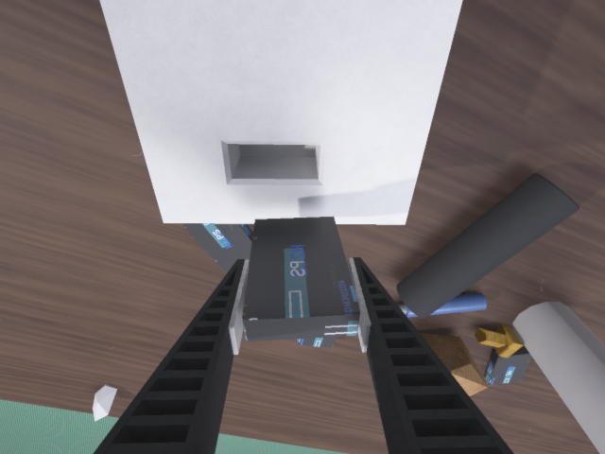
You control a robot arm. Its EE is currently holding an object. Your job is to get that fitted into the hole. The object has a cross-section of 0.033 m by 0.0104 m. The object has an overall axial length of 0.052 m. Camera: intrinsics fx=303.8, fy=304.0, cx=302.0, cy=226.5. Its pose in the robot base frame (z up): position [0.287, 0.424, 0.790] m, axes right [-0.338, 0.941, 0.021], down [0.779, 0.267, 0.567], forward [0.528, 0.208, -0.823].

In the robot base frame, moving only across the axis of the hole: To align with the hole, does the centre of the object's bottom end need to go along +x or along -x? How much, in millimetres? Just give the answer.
19 mm -x
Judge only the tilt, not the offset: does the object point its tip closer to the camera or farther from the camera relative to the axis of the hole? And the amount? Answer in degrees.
1° farther
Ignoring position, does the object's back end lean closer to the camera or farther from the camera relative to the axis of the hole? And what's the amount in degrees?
1° closer
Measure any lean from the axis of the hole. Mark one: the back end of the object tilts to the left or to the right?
right
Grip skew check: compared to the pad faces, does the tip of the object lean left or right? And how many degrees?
2° left
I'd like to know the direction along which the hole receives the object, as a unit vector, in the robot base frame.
[0.00, 0.00, -1.00]
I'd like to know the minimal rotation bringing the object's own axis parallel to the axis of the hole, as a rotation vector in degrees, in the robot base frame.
[2, 2, 0]
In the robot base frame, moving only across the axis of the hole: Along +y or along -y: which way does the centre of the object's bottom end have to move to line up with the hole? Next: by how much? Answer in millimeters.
16 mm -y
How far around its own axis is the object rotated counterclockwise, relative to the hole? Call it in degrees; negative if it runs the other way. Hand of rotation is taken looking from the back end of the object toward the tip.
1
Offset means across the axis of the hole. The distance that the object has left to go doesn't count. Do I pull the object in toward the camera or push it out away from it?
Pull it in toward the camera, 23 mm.
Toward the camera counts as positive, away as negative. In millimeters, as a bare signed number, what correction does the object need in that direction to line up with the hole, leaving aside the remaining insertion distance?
23
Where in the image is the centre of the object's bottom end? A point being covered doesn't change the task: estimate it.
(294, 227)
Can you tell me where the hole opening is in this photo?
(274, 164)
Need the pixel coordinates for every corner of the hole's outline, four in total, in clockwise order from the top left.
(226, 145), (320, 146), (318, 181), (230, 180)
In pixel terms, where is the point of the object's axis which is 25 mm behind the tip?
(297, 265)
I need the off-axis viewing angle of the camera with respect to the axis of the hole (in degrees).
23
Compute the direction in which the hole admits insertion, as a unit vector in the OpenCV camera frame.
[-0.02, -0.57, 0.82]
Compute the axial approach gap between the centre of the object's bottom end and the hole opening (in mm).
13
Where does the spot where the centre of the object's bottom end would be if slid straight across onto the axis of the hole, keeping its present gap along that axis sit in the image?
(272, 177)
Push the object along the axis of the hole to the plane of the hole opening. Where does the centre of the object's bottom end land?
(294, 211)
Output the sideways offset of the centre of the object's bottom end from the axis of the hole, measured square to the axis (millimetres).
25
